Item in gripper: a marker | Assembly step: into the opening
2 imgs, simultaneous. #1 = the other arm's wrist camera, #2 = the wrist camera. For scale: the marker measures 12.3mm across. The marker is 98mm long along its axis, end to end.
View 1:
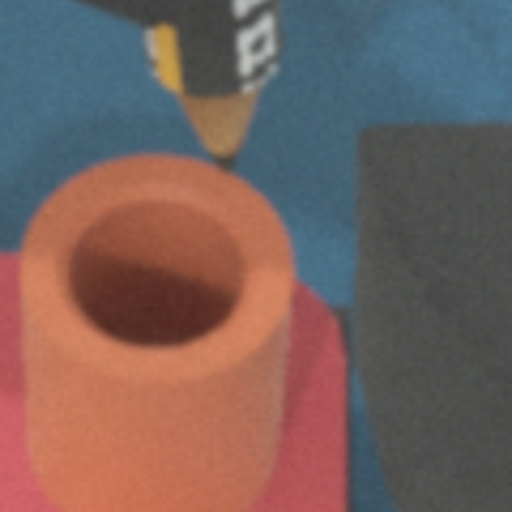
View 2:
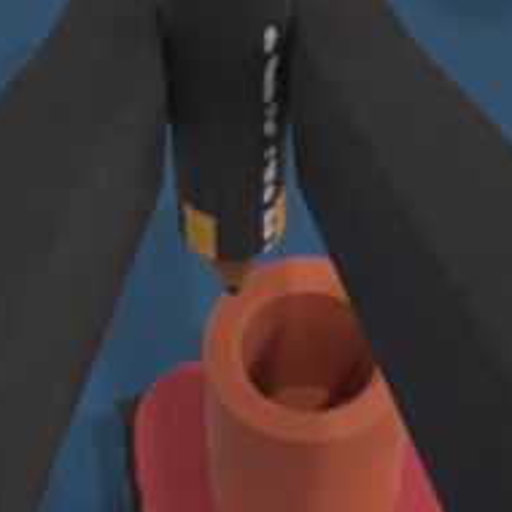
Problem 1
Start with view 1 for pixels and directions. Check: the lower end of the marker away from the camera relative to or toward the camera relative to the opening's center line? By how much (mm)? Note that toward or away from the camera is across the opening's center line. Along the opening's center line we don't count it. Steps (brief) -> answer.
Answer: View 1: leading end at (226, 168), opening at (157, 265)
View 2: leading end at (233, 291), opening at (309, 345)
Let g be the gap along the axis, d the offset away from view 1's camera, and s the offset to the right in view 1
s ≈ 6.2 mm
In view 1 it looks 9.3 mm out along the axis: 0.56 g + 0.83 d - 0.02 s = 9.3
In view 2 it looks 5.9 mm out along the axis: 0.52 g - 0.21 d + 0.83 s = 5.9
Solving: g = 4.7 mm, d = 8.2 mm
So: 8.2 mm away
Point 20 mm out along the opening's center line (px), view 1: (160, 139)
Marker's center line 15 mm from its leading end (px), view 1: (216, 69)
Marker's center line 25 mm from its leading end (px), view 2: (230, 182)
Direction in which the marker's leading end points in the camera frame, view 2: [0.01, 0.63, 0.78]
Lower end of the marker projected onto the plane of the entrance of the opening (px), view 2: (233, 313)
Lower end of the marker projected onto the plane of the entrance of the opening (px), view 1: (225, 197)
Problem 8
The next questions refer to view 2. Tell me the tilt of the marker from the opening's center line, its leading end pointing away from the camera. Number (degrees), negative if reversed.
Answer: 5
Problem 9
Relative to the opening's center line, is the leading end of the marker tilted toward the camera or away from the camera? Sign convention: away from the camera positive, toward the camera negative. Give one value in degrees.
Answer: 5
